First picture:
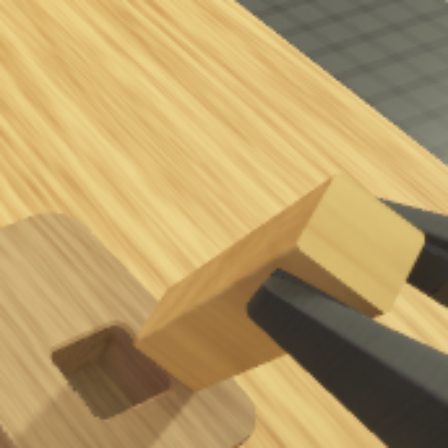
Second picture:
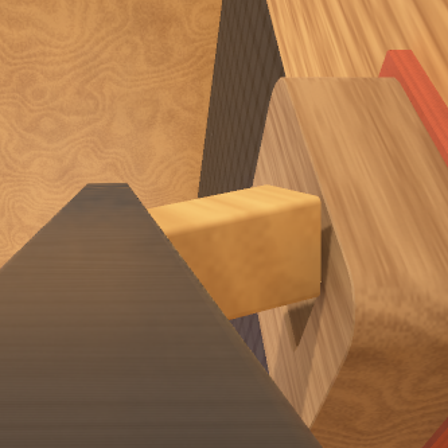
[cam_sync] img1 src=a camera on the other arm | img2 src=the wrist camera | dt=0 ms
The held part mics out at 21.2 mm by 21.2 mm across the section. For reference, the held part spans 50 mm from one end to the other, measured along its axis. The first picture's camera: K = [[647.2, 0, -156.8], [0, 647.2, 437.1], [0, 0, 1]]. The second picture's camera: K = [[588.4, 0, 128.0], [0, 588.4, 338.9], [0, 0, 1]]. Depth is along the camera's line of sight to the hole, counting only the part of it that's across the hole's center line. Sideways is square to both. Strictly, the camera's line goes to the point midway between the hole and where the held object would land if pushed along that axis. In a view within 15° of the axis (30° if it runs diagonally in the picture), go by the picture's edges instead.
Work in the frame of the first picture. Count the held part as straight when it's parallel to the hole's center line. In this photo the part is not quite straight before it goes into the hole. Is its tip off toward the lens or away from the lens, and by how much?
Away from the lens, 7°
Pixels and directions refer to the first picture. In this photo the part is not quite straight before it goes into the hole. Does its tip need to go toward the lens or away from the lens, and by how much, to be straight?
Toward the lens, 7°
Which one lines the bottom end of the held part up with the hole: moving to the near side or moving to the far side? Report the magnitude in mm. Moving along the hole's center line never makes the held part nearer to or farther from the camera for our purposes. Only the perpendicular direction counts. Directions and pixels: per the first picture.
near side, 14.4 mm
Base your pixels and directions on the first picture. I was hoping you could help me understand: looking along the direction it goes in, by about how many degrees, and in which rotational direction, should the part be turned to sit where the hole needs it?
29° clockwise
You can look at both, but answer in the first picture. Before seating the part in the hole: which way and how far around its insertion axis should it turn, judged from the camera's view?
clockwise 29°
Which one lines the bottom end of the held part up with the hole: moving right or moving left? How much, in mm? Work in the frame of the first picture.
left, 11.3 mm
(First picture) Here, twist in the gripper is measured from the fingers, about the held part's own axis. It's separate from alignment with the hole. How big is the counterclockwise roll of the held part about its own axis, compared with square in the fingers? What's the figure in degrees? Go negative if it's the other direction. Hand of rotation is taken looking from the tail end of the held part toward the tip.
12
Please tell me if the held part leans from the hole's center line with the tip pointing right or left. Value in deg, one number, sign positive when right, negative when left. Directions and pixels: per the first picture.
-18
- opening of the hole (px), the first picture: [111, 368]
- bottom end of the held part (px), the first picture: [182, 339]
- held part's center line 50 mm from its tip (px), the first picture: [360, 242]
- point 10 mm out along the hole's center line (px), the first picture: [124, 345]
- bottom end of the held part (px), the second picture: [291, 238]
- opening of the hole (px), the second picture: [295, 284]
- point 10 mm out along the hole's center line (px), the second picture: [255, 284]
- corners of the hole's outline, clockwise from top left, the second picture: [297, 213], [318, 286], [293, 352], [277, 282]
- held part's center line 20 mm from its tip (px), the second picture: [207, 258]
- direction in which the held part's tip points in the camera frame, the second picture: [0.94, -0.24, 0.25]
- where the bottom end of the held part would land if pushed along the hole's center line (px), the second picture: [317, 238]
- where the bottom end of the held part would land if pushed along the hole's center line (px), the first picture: [173, 352]
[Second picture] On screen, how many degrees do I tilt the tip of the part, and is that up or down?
12°, down
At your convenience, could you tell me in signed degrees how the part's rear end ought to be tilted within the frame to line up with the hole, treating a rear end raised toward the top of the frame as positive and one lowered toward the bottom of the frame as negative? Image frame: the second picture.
+12°
